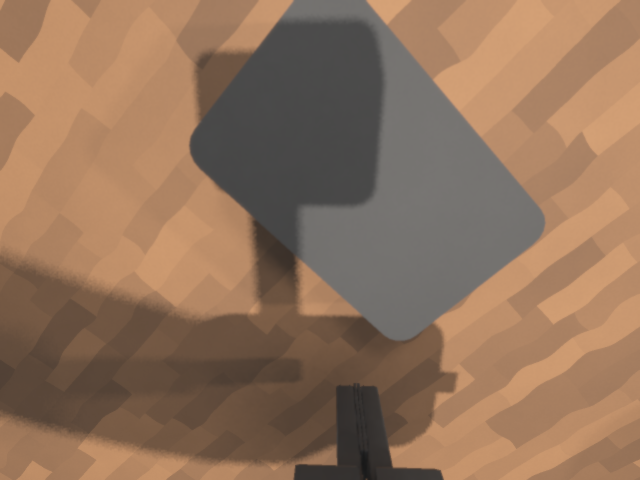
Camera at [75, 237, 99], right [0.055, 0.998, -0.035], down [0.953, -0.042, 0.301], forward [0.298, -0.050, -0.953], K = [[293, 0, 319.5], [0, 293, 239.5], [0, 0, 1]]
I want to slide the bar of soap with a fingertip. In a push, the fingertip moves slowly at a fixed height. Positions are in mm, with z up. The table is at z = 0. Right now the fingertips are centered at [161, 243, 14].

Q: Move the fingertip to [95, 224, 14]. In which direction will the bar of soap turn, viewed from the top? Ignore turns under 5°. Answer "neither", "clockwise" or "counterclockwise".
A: clockwise

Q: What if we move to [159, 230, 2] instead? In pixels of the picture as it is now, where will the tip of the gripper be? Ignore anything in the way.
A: [321, 367]

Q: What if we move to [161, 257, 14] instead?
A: [395, 395]
